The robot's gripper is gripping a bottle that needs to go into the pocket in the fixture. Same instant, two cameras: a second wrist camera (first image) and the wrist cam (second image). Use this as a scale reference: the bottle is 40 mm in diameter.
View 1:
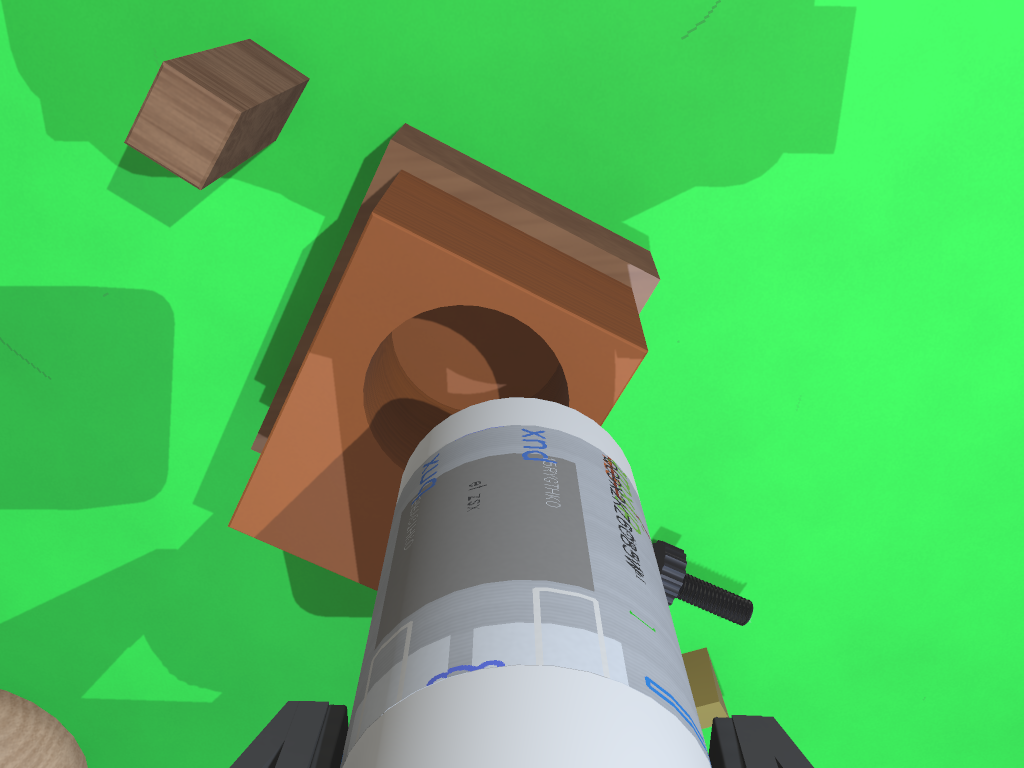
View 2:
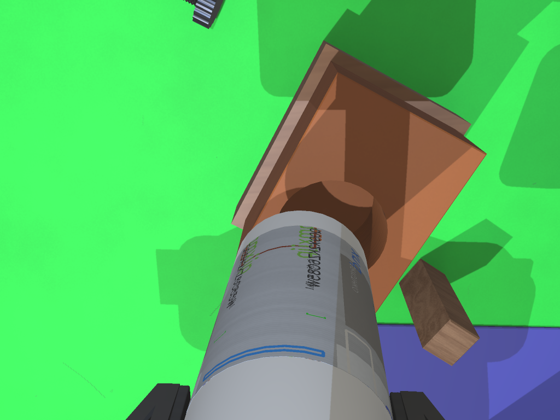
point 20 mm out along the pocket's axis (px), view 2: (334, 258)
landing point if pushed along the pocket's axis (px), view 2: (300, 226)
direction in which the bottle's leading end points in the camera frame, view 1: [-0.01, -0.39, 0.92]
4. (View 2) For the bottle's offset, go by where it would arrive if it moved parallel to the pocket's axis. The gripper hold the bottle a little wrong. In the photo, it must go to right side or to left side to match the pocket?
Right side
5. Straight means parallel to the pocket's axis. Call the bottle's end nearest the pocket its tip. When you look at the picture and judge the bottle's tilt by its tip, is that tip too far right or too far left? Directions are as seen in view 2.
The tip is too far right.
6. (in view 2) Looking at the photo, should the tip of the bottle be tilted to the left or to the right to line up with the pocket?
To the left.
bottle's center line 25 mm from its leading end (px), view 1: (519, 587)
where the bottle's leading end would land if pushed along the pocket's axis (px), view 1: (522, 416)
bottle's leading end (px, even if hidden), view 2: (301, 267)
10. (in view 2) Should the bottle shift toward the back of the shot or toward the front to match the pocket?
Toward the back
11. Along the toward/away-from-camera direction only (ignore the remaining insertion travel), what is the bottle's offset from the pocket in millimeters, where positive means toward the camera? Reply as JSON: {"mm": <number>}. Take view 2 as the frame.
{"mm": 4.0}
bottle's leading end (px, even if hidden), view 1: (517, 500)
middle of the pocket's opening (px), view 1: (465, 402)
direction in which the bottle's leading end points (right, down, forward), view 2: [0.07, -0.39, 0.92]
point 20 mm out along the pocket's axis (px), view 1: (457, 450)
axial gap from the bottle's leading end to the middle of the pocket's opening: 32.1 mm
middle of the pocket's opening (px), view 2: (331, 233)
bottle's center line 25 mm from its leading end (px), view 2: (297, 314)
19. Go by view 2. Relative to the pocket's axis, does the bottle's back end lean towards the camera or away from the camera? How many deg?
1° away
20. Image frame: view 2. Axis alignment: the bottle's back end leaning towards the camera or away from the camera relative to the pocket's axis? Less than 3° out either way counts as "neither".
neither
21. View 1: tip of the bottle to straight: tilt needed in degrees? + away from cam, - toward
-2°
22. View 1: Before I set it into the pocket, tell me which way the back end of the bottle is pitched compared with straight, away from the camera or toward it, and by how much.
Toward the camera by 2°
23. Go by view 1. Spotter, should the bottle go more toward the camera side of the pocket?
Yes
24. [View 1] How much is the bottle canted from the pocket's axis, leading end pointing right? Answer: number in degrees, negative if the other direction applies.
-2
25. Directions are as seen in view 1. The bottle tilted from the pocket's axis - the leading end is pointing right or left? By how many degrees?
2° left
